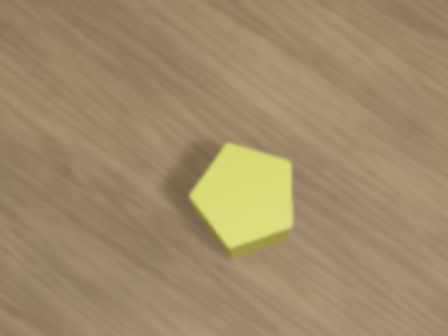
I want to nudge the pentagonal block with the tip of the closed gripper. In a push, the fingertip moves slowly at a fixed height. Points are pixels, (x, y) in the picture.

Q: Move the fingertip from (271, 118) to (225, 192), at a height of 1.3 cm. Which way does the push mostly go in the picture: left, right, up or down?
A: down

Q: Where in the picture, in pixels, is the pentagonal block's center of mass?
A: (245, 204)

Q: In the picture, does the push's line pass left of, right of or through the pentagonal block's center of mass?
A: Left of it

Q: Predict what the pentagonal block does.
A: It slides, and turns counterclockwise by about 30° (seen from above).
